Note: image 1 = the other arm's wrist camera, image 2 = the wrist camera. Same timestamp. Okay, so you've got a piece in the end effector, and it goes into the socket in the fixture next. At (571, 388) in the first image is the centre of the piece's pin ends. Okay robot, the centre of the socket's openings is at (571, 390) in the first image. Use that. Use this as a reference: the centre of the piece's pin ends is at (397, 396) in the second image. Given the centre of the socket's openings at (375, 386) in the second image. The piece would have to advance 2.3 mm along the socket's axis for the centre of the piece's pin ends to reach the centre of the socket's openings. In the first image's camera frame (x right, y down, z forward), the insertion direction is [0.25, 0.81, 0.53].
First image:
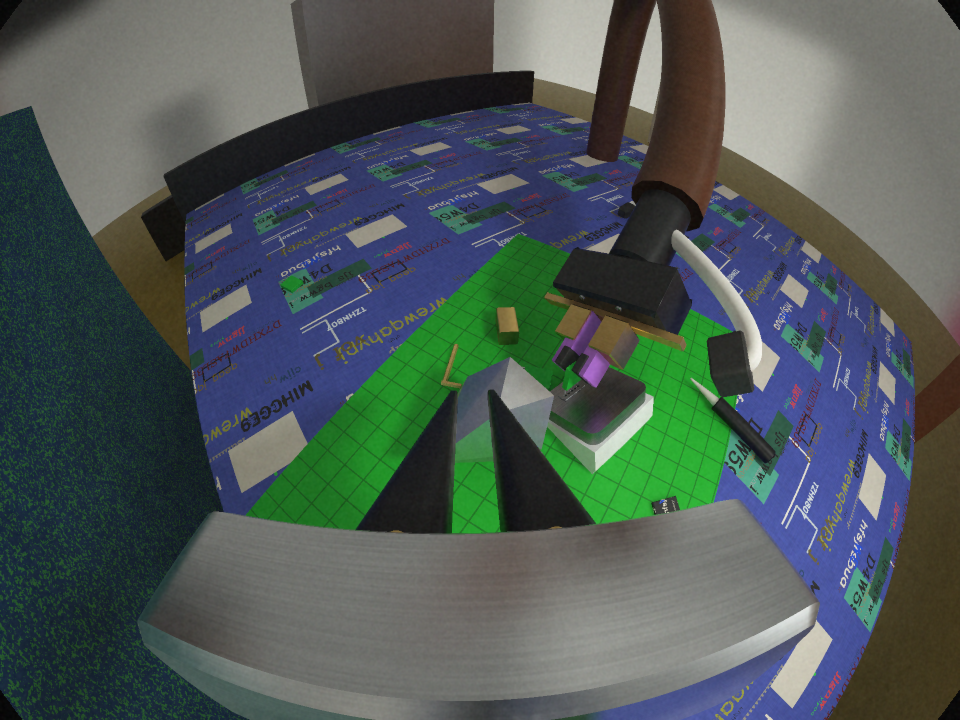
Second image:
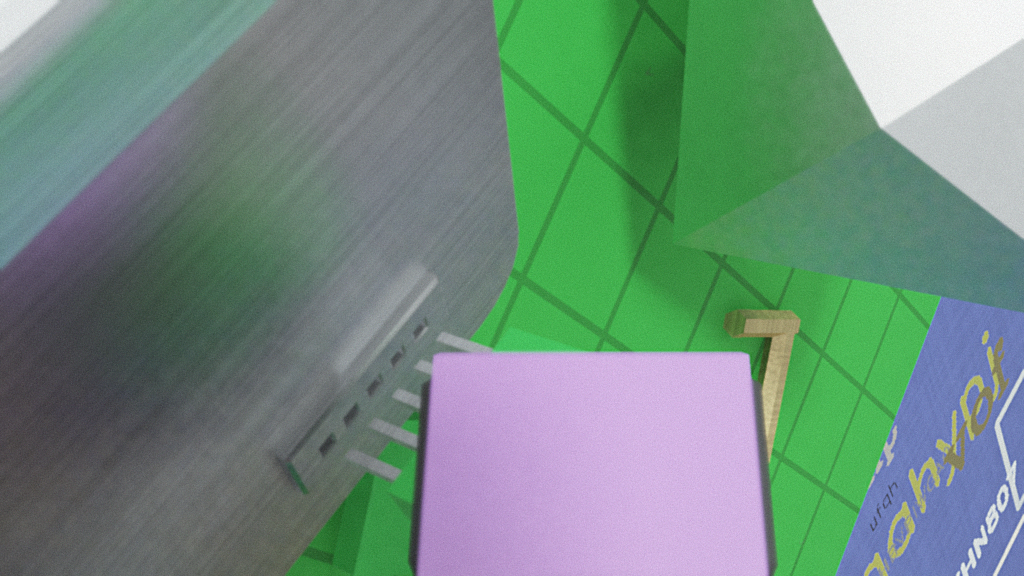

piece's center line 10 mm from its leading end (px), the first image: (573, 381)
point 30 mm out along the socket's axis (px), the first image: (567, 359)
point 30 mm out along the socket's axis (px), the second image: (656, 561)
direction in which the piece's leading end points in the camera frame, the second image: [-0.75, -0.22, 0.62]
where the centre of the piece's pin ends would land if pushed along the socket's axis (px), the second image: (377, 383)
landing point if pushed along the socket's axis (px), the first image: (571, 390)
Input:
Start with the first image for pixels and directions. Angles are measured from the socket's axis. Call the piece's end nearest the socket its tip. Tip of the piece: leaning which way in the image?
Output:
Left
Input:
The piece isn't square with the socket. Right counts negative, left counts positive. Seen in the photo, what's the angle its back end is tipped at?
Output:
-12.7°
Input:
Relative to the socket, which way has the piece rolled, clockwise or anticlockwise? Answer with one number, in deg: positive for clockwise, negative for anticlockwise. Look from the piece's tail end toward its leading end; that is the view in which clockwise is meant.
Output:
+0.9
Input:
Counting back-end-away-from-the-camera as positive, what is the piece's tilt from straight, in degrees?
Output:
-17.1 degrees
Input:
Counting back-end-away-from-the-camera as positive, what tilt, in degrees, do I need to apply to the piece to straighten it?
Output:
17.1 degrees
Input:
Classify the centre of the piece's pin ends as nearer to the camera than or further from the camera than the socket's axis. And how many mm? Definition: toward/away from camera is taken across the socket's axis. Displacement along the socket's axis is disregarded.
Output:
0 mm
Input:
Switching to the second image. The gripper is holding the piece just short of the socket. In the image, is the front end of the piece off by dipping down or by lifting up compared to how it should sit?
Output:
down
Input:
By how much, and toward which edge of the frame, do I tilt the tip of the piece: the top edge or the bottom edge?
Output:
7.4° toward the top edge
